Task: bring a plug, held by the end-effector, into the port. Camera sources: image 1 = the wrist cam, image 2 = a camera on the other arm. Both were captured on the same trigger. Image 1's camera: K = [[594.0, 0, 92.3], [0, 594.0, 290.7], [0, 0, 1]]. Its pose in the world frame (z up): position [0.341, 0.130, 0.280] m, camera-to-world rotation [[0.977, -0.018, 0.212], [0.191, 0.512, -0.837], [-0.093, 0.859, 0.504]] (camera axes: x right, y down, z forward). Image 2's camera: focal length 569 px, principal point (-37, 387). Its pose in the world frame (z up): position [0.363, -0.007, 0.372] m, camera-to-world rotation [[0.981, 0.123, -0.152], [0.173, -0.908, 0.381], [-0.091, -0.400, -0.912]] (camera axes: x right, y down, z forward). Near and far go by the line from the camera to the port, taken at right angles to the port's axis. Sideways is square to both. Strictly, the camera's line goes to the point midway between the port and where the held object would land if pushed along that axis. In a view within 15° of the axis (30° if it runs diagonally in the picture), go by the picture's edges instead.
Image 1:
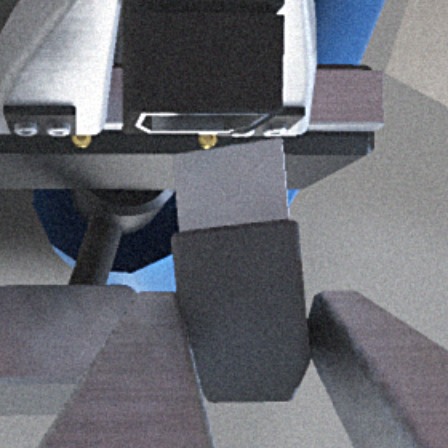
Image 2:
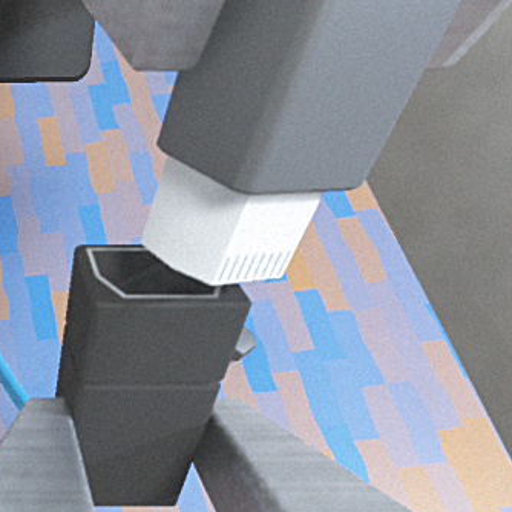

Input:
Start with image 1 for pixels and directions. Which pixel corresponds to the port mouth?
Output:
(195, 123)
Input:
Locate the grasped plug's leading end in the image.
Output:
(229, 151)
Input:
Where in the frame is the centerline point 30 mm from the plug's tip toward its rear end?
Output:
(246, 336)
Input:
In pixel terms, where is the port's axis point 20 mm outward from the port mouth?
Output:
(194, 254)
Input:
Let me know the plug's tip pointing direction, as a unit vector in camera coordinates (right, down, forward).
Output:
[-0.11, -0.99, -0.06]
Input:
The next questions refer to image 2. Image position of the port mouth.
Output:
(157, 271)
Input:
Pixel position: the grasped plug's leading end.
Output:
(215, 260)
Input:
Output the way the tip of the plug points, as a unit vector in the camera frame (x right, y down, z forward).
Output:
[-0.10, 0.77, 0.63]
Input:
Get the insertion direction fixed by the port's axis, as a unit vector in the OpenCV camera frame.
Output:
[0.01, 0.76, 0.65]
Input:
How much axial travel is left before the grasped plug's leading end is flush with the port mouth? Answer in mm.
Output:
3.6 mm
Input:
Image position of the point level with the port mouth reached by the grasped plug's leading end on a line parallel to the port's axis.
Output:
(207, 283)
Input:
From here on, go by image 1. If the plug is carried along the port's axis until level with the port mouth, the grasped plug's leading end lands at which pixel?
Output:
(230, 128)
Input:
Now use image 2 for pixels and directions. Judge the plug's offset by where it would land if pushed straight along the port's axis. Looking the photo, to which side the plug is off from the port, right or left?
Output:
Right
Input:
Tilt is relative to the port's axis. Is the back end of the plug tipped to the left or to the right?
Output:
right
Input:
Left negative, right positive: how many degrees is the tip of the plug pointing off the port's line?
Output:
-5°
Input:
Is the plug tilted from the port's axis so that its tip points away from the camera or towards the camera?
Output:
Towards
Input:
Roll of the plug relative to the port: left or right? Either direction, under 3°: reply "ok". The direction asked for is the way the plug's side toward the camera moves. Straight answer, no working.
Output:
Right
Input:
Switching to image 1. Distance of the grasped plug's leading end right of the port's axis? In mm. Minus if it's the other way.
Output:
5.2
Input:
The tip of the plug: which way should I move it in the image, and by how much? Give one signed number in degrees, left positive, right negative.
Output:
-6°
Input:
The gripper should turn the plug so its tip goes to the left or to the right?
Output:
So the tip goes to the right.
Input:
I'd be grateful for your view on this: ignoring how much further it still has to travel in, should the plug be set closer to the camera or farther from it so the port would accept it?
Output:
closer
